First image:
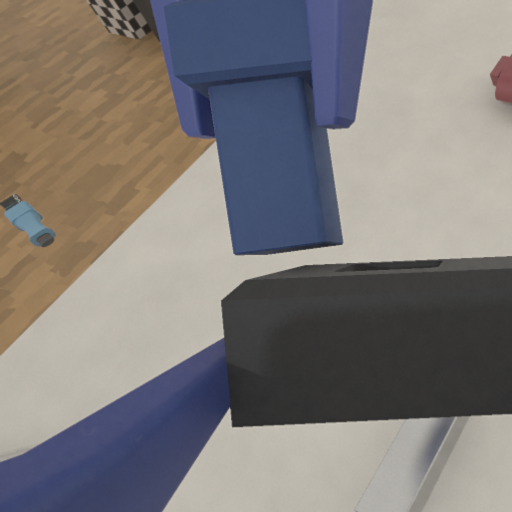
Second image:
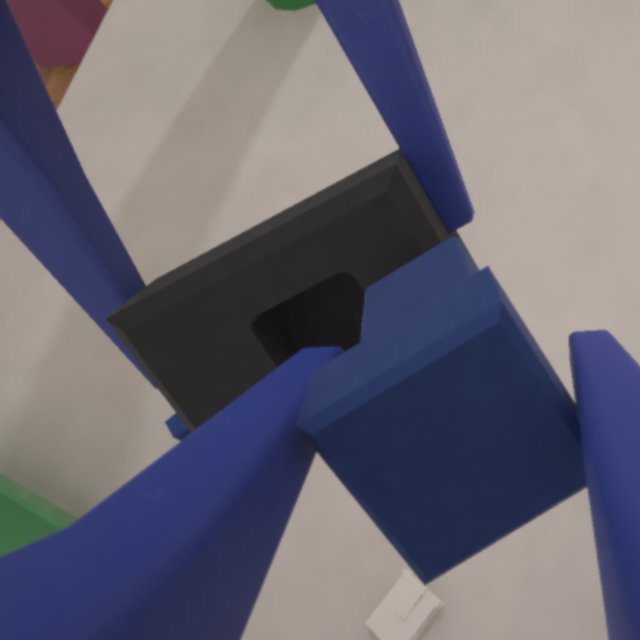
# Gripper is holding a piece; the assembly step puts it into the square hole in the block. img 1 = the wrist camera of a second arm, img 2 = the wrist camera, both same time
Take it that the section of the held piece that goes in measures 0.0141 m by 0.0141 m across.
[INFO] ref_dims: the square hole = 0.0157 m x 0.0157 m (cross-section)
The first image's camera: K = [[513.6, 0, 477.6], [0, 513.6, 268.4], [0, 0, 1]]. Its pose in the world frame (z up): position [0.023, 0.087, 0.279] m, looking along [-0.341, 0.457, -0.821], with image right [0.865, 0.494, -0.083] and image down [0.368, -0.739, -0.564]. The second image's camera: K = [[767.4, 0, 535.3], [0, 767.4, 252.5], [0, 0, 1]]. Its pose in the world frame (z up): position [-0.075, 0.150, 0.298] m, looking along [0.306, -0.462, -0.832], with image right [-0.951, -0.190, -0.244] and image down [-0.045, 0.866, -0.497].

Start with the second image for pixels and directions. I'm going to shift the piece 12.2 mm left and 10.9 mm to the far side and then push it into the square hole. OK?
No. Tilt the piece's back end 5.8° left, pivoting on its leading end. Turn it 2.4° clockwise, as seen from its back end. Then make that move, and guide it straight in.

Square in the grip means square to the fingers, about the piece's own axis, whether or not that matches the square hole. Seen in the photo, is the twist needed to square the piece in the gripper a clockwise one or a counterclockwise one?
It's a clockwise twist.

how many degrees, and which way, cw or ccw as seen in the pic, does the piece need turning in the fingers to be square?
26.4° cw
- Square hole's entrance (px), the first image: [392, 265]
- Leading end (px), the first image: [292, 249]
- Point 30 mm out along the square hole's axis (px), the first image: [381, 74]
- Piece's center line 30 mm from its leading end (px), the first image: [265, 65]
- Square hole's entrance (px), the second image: [328, 342]
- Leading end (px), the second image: [438, 305]
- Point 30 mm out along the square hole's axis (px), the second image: [270, 464]
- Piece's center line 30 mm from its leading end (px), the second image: [456, 417]
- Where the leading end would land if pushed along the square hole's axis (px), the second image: [439, 296]
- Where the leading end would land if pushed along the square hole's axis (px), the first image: [294, 269]

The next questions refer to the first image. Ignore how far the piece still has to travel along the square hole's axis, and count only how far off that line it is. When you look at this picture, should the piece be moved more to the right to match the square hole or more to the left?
right

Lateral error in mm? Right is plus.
-15.4 mm
